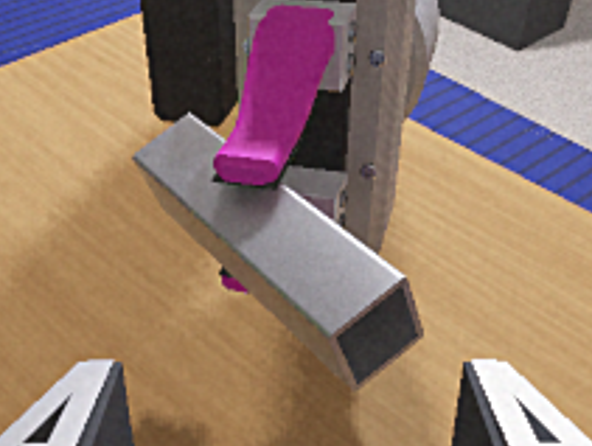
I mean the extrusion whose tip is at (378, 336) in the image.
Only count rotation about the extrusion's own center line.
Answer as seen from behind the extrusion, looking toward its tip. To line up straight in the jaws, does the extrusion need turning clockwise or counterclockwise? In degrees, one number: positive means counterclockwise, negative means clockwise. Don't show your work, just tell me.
23

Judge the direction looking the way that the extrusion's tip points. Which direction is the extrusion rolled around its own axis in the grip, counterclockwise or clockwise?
clockwise

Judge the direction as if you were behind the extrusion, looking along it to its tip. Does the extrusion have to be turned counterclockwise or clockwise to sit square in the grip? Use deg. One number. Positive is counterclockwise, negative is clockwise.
23
